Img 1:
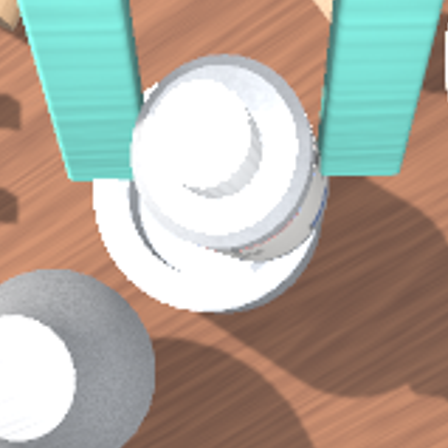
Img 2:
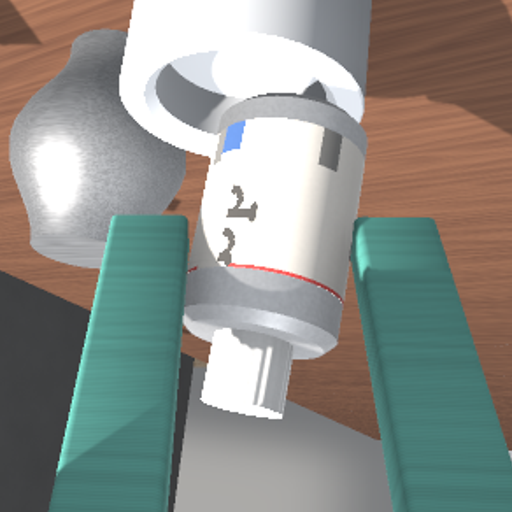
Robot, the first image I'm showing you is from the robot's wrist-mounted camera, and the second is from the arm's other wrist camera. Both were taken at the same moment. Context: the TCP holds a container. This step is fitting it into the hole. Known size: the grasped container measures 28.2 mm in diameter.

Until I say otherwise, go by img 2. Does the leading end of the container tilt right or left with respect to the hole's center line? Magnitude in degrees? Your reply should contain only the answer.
Right, 4°

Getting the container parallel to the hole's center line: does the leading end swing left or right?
Left

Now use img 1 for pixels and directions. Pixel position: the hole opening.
(206, 193)

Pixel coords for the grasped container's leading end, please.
(258, 190)

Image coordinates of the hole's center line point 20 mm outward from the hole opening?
(191, 176)

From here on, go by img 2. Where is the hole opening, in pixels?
(238, 107)

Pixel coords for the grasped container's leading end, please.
(293, 126)

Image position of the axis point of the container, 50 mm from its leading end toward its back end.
(246, 381)

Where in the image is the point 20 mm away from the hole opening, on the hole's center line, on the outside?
(226, 200)

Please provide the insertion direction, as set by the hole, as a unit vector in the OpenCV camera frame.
[0.15, -0.94, 0.31]

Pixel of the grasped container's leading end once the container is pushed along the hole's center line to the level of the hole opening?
(295, 112)

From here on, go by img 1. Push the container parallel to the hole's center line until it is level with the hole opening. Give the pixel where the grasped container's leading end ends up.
(259, 192)
